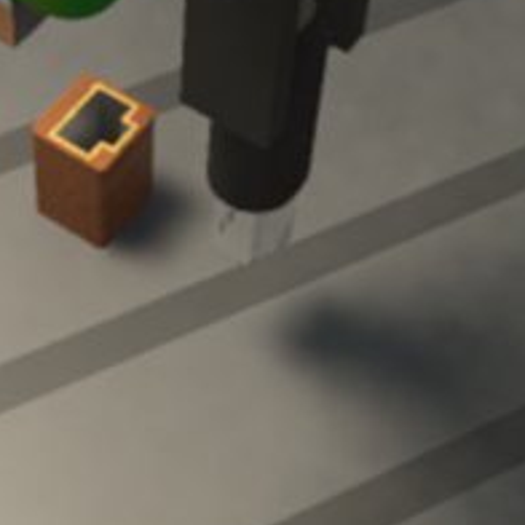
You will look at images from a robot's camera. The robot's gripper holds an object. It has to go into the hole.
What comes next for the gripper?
Move the object 24.9 mm to the left and 20.8 mm away from the viewer. Then slide it straight in.
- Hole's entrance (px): [93, 120]
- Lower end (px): [251, 231]
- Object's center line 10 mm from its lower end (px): [255, 192]
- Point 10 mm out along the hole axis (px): [93, 80]
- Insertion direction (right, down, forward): [-0.02, 0.66, 0.75]
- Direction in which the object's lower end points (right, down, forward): [-0.02, 0.66, 0.75]
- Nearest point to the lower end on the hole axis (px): [93, 115]
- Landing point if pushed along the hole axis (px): [250, 237]
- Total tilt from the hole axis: 0 deg
